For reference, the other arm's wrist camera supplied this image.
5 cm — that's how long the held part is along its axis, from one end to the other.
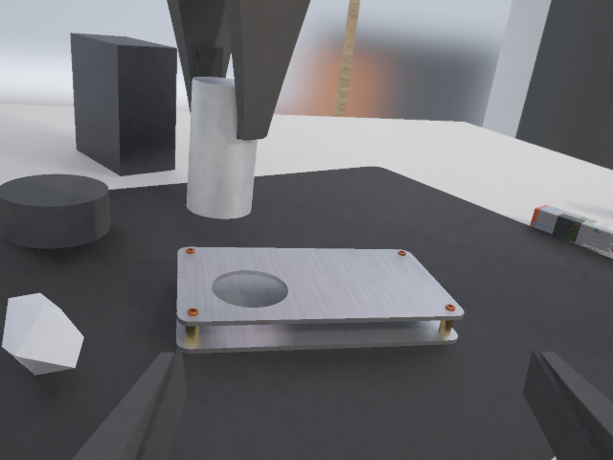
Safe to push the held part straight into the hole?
Not yet. Move the held part 14.6 mm right and 16.8 mm closer to the camera. Then slide it straight in.
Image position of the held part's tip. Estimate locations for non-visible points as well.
(219, 207)
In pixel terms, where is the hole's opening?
(250, 287)
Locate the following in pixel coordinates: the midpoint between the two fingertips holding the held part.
(227, 130)
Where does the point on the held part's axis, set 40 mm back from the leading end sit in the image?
(226, 108)
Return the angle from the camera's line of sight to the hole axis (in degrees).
61°
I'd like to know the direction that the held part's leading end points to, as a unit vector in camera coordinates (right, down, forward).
[-0.13, 0.93, 0.36]
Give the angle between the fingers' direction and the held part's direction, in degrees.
1°
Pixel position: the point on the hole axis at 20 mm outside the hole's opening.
(253, 242)
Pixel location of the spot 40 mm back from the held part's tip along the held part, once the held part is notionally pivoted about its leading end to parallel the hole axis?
(224, 108)
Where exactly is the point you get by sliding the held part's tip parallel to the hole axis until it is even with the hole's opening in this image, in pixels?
(216, 266)
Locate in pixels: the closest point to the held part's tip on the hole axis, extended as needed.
(255, 225)
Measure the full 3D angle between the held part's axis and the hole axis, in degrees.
1°
